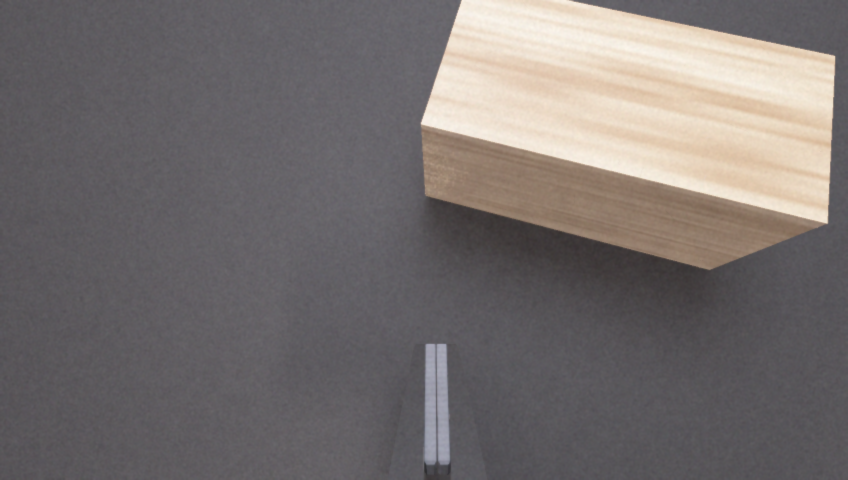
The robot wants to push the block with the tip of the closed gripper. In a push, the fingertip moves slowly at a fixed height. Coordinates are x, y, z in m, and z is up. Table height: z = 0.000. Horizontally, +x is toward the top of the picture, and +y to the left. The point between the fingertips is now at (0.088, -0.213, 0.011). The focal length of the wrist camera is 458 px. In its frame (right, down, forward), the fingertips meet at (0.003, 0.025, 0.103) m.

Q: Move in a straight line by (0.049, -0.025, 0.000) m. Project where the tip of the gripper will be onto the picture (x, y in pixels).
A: (534, 153)

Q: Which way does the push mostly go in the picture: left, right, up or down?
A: up

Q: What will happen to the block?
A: It slides, and turns clockwise by about 15° (seen from above).

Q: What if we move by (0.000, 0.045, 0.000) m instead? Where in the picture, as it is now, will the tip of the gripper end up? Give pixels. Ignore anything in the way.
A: (237, 349)
